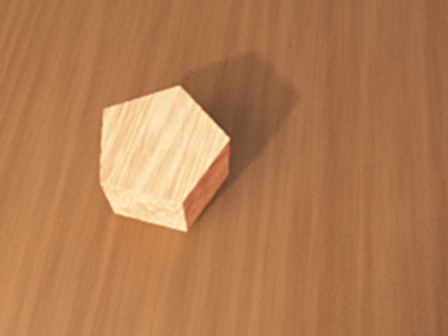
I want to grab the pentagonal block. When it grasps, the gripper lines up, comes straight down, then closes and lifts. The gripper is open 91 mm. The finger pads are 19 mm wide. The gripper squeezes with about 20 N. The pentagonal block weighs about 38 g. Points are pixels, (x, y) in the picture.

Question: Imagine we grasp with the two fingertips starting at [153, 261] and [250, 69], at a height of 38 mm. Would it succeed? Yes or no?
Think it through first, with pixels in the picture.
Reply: Way in: clear.
Between the pads: nothing. They close 6 mm short of it.
Answer: No
